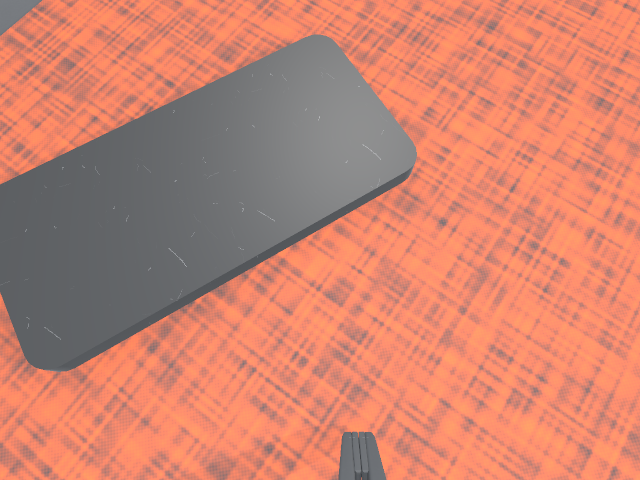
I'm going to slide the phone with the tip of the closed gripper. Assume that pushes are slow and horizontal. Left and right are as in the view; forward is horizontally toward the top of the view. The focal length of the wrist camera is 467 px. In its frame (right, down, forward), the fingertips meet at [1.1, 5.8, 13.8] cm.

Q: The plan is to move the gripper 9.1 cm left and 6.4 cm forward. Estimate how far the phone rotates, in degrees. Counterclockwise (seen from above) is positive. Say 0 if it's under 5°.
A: -27
